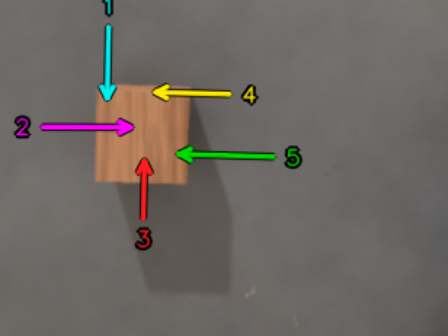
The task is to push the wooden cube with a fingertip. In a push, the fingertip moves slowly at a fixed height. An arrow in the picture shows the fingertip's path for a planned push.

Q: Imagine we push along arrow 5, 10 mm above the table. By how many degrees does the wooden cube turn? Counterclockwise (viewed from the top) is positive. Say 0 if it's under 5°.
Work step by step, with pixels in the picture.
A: The push goes from (273, 156) to (179, 154).
In the picture, it goes mostly left.
The center of mass is at (146, 130).
The push's line passes below the center of mass.
Pushing left, below the center of mass, turns it clockwise.
Answer: -16
